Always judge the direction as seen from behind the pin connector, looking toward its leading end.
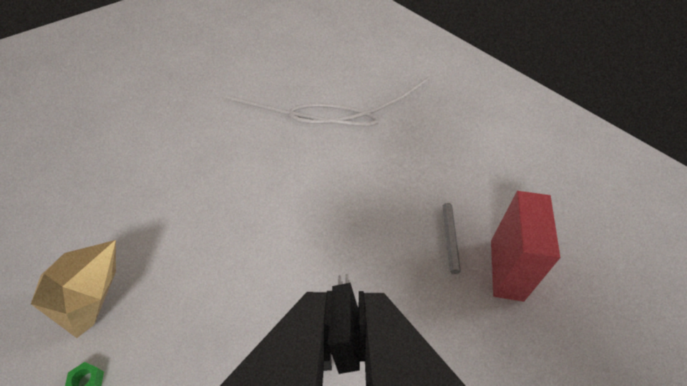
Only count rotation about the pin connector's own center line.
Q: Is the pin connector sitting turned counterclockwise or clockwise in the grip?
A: counterclockwise

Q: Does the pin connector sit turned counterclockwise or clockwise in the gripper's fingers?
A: counterclockwise
